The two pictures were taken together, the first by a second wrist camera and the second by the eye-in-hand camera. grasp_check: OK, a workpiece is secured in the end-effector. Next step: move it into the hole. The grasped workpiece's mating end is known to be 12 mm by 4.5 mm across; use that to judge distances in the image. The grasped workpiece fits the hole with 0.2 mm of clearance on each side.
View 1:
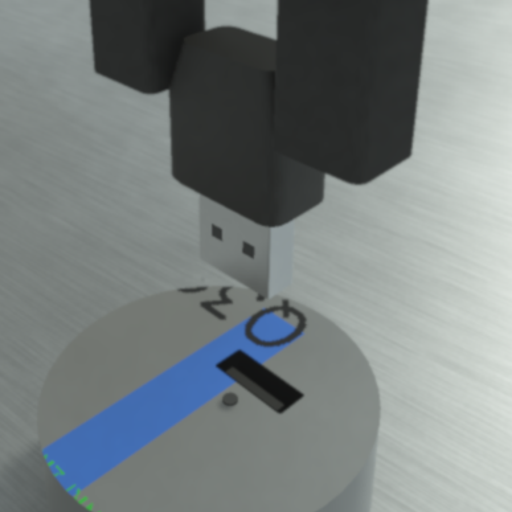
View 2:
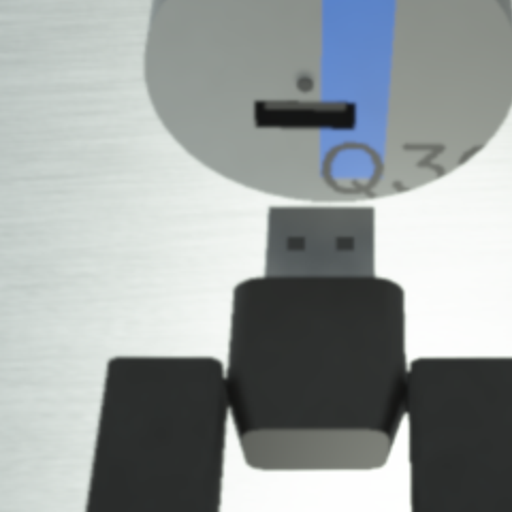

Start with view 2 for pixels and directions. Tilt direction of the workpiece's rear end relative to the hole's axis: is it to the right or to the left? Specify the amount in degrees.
0 degrees

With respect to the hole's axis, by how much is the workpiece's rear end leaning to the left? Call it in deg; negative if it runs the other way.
0

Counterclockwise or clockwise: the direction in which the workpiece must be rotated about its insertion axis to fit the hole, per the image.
clockwise

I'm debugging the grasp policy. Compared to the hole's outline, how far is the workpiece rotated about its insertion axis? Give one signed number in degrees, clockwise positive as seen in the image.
-2°
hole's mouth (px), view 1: (258, 380)
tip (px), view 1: (244, 271)
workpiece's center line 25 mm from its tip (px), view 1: (246, 88)
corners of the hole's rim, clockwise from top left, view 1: (214, 365), (239, 348), (305, 395), (280, 415)
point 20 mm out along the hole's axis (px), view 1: (260, 253)
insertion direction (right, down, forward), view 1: [-0.01, 0.91, 0.42]
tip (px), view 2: (321, 217)
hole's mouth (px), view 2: (305, 115)
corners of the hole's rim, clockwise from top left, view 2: (253, 99), (356, 102), (355, 130), (254, 127)
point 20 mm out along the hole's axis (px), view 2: (301, 243)
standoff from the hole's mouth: 16.4 mm
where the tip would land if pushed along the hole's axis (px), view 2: (323, 112)
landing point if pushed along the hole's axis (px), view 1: (244, 373)

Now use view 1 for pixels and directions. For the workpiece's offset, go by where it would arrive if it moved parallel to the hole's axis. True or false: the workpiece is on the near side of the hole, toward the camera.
False
